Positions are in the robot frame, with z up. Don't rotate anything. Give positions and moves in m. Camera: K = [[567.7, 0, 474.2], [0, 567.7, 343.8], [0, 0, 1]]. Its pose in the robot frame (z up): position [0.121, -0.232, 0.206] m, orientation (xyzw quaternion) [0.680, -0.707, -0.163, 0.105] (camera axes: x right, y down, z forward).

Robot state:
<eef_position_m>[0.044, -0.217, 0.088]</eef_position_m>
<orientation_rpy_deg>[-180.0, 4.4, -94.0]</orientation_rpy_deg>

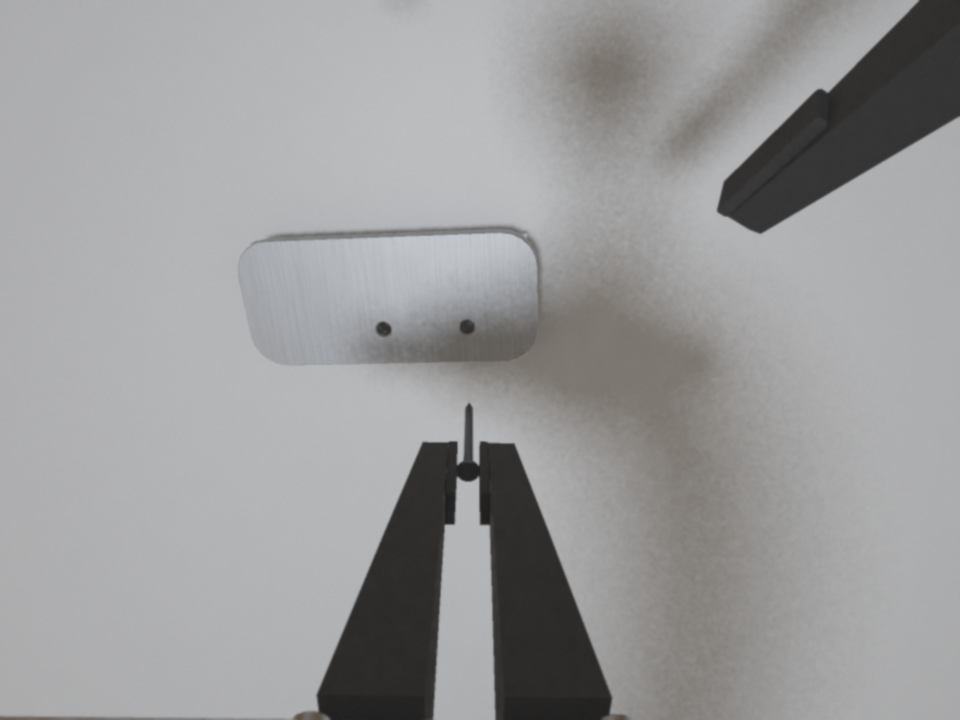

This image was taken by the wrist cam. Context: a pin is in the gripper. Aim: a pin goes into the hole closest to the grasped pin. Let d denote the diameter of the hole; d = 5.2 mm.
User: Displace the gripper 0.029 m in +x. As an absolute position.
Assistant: [0.073, -0.217, 0.088]

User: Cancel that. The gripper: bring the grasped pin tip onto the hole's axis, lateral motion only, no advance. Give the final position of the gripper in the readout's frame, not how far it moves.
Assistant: [0.052, -0.213, 0.088]
